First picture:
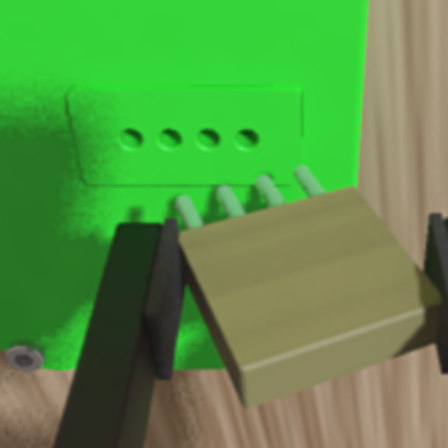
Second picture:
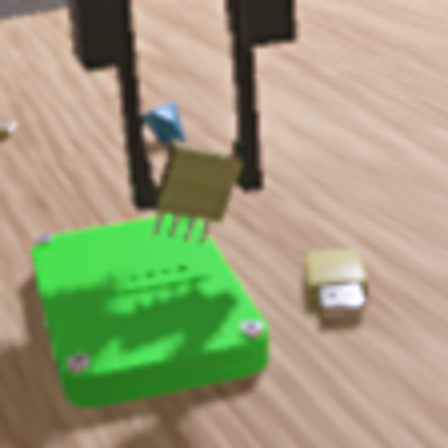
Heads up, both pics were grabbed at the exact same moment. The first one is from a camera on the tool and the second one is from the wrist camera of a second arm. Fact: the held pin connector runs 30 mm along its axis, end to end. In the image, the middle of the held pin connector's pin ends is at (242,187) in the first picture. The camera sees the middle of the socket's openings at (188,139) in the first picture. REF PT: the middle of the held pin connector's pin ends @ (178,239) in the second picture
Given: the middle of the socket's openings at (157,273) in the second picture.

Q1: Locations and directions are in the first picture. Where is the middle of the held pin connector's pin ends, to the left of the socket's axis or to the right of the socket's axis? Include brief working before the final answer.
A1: Leading end at (242,187), socket at (188,139)
Gap along the axis ≈ 10.5 mm
Pushed straight in, it lands at (246,141)
Its miss has a component of 57.4 px to the right
Scale that way ≈ 7.63 px/mm
Offset = 57.4 / 7.63 = 7.5 mm
=> Right
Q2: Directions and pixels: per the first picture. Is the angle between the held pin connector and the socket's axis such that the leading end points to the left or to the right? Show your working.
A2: Leading end at (242,187)
20 mm back along its center line: (307,292)
If it were straight, that would be at (233,300)
The difference has a component of 73.1 px to the right
At about 9.61 px/mm, that's 73.1 / 9.61 = 7.6 mm
Its back end leans asin(7.6 / 20) = 22° that way, so its leading end points to the left
=> Left
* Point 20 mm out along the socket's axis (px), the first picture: (171,235)
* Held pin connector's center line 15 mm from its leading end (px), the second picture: (193,194)
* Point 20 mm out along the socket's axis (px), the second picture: (150,214)
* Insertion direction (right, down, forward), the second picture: [0.05, 0.92, 0.40]
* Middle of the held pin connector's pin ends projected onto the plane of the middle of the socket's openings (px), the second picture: (181,269)
